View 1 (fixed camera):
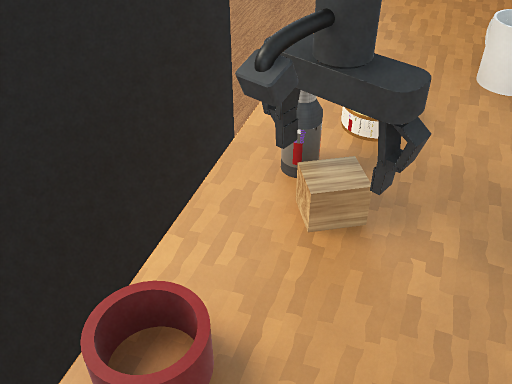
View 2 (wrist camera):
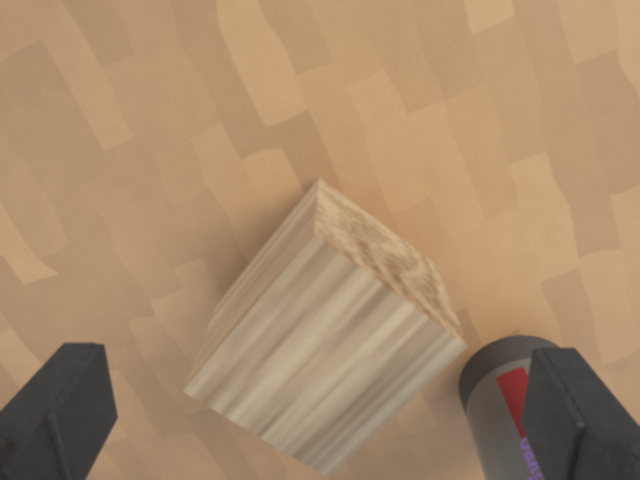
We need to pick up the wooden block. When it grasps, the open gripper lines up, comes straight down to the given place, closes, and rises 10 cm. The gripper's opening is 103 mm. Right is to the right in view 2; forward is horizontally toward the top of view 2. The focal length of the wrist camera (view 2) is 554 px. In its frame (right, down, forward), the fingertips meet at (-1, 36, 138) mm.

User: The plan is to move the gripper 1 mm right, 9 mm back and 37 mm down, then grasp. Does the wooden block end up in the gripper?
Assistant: Yes
